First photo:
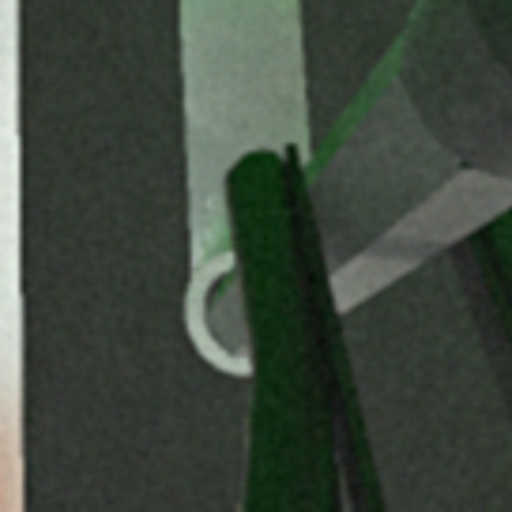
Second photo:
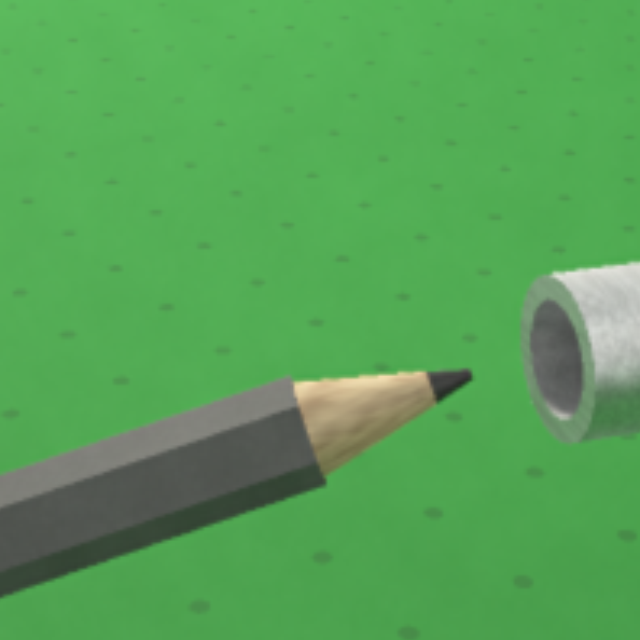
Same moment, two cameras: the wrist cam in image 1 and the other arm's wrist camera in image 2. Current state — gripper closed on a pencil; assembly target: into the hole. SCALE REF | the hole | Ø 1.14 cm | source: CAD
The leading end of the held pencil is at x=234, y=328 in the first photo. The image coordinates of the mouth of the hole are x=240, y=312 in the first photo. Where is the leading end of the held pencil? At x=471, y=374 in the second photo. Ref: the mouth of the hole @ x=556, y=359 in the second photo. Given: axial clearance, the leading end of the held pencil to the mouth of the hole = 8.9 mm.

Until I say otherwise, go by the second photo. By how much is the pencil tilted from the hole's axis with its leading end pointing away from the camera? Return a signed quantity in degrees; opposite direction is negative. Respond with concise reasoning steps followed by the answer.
If it were straight, the pencil would be seen about 69° from end-on
It's seen about 86° from end-on
Its back end leans 86 - 69 = 17° away from the camera, so its leading end points toward the camera
=> -17

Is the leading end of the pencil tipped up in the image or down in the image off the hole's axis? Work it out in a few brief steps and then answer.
Leading end at x=471, y=374
30 mm back along its center line: x=163, y=480
If it were straight, that would be at x=152, y=421
The difference has a component of 62.1 px down in the image
At about 11.3 px/mm, that's 62.1 / 11.3 = 5.5 mm
Its back end leans asin(5.5 / 30) = 11° that way, so its leading end points up in the image
=> Up
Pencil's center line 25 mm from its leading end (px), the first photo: x=255, y=308
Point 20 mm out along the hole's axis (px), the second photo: x=356, y=388
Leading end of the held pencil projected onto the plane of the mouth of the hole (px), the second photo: x=558, y=361
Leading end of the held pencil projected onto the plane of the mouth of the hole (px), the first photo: x=236, y=312

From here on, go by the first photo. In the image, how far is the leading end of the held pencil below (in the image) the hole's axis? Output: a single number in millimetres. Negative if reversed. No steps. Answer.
0.1
